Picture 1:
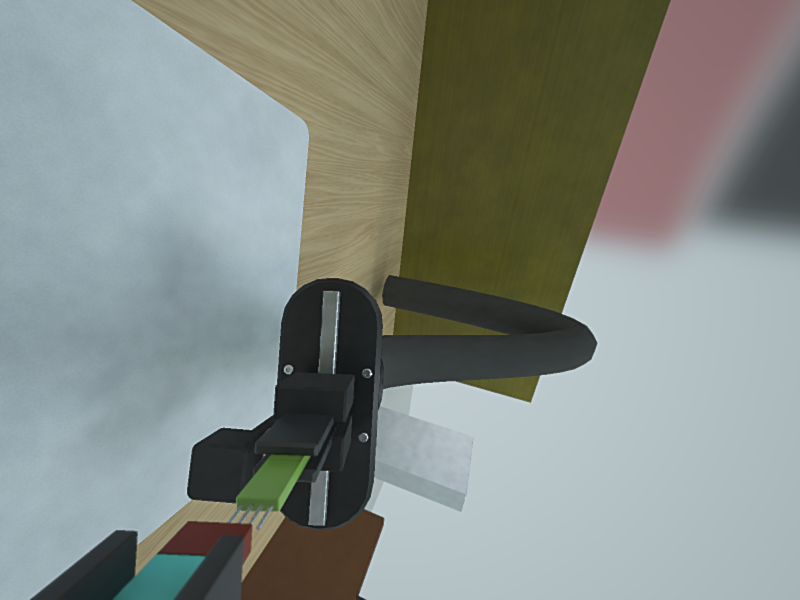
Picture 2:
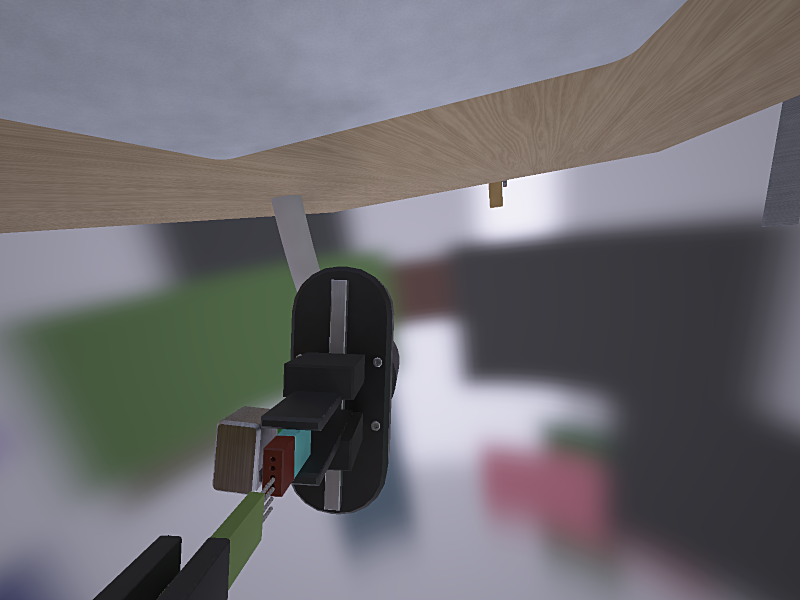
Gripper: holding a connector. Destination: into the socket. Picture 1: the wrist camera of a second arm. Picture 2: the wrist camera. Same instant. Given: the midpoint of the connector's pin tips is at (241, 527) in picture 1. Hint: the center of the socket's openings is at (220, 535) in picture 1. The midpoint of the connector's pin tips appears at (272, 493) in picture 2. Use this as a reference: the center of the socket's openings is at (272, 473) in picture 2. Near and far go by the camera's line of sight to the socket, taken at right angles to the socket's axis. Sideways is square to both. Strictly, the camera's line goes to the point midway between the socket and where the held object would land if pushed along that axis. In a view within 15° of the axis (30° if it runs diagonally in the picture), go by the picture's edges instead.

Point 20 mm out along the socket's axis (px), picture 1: (262, 479)
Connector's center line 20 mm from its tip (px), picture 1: (277, 475)
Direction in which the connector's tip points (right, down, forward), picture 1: [-0.01, 0.02, -1.00]
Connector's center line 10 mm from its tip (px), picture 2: (250, 523)
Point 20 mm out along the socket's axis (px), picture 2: (229, 526)
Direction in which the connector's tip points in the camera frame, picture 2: [0.08, -0.02, 1.00]
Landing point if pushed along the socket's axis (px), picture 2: (283, 478)
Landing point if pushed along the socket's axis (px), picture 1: (225, 550)
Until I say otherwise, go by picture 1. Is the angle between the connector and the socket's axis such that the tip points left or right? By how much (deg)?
0°
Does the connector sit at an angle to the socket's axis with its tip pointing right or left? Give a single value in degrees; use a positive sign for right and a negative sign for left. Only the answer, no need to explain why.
0
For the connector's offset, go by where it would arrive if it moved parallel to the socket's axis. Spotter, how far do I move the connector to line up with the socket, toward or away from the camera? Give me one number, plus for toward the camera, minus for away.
+1.9 mm
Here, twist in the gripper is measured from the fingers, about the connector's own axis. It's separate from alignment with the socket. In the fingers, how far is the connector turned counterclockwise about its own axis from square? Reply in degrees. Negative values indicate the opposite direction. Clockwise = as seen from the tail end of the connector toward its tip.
-3
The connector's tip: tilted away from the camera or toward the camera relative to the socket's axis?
Away
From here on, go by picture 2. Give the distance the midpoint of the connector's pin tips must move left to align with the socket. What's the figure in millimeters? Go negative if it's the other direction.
3.4
